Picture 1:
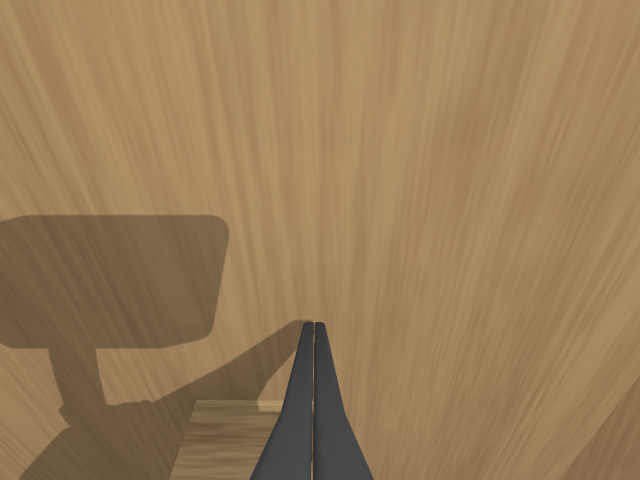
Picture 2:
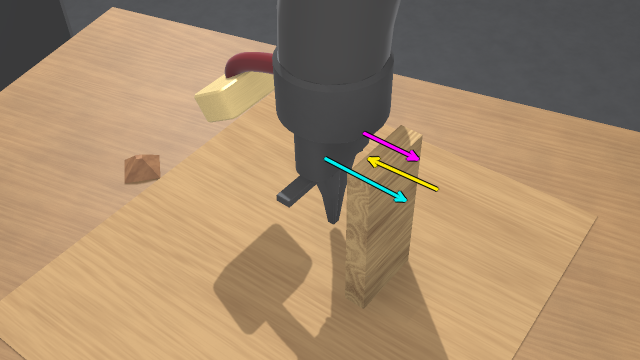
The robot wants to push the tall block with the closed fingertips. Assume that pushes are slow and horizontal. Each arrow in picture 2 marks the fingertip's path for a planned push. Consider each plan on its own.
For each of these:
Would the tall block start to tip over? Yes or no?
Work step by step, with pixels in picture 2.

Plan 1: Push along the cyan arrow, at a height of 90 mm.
Center of mass: (381, 221)
Path: (325, 158) to (404, 199)
The push is 90 mm up, and the edge of the base is 8 mm past the center of mass.
Tipping takes table friction over about 0.1, and most tables have more.
Answer: Yes

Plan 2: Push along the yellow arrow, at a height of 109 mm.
Center of mass: (381, 221)
Path: (436, 189) to (369, 158)
The push is 109 mm up, and the edge of the base is 9 mm past the center of mass.
Tipping takes table friction over about 0.1, and most tables have more.
Answer: Yes
